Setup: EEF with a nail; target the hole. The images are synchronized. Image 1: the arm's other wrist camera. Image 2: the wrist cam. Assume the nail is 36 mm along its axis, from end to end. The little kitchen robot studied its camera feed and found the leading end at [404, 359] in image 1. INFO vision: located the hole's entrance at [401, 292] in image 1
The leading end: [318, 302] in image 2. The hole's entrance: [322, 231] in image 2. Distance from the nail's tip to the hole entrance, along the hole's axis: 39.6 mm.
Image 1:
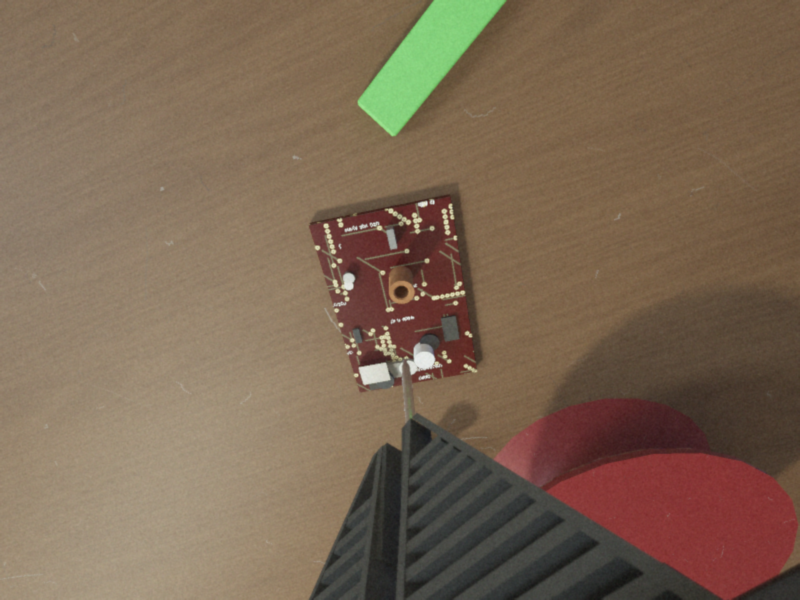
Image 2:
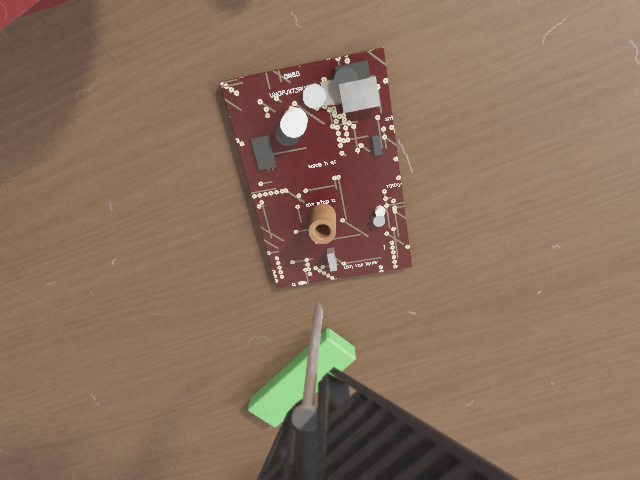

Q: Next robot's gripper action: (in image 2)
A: It's lined up and straight, so slide it straight in.
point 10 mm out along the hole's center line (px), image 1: [402, 306]
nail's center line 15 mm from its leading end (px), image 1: [408, 398]
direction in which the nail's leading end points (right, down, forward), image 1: [-0.05, -0.45, 0.89]
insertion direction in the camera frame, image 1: [-0.03, -0.43, 0.90]
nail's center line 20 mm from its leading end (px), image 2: [313, 357]
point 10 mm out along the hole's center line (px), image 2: [321, 246]
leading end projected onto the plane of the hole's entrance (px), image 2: [322, 232]
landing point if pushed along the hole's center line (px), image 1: [401, 292]
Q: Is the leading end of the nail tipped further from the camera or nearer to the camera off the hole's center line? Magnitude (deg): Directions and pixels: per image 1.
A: nearer, 1°
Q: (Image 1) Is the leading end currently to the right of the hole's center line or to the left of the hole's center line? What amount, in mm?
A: 0.0 mm
